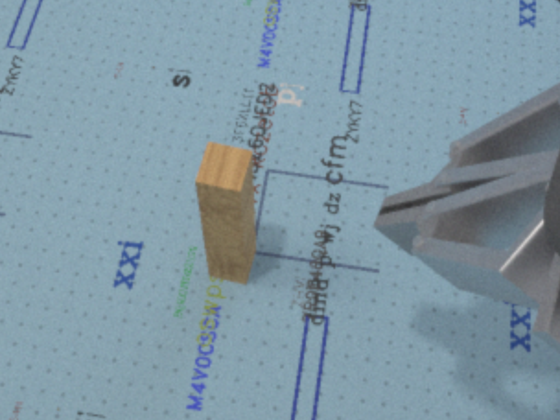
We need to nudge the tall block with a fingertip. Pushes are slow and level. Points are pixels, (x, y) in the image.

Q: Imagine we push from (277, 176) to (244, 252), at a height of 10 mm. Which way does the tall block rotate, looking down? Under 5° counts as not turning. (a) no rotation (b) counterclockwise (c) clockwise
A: c
